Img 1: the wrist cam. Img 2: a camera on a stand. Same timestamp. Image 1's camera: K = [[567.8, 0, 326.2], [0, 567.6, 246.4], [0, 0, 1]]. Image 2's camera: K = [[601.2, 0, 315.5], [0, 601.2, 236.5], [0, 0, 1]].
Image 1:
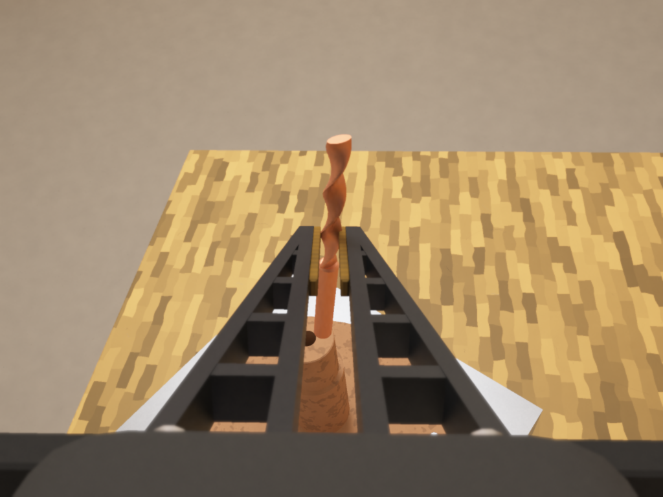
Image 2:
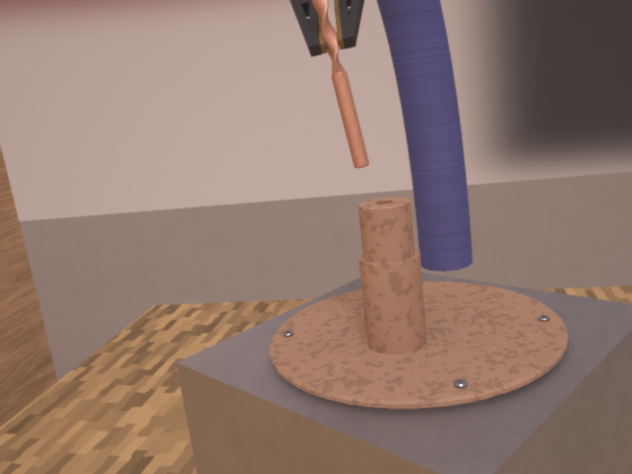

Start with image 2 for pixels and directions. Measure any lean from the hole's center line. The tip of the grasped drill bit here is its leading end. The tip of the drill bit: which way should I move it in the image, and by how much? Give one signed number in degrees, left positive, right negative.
8°
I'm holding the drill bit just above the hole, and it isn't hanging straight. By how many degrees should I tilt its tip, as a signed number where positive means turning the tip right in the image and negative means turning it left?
-8°
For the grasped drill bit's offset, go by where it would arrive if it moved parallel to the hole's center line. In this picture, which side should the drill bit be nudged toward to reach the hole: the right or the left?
It should be nudged toward the right.
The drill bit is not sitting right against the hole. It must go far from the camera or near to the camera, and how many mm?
Near to the camera, by 6.9 mm.
